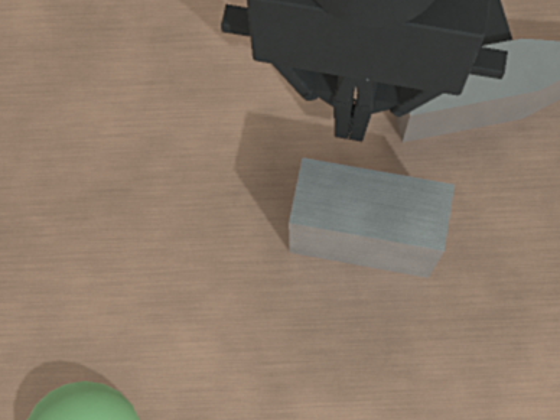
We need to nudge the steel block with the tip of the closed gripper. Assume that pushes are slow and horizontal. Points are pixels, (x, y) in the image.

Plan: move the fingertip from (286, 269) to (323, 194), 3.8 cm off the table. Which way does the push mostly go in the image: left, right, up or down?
up

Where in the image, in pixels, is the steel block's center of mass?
(367, 220)

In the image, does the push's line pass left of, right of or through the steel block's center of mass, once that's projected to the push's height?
Left of it

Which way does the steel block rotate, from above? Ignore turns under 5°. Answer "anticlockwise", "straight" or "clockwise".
clockwise
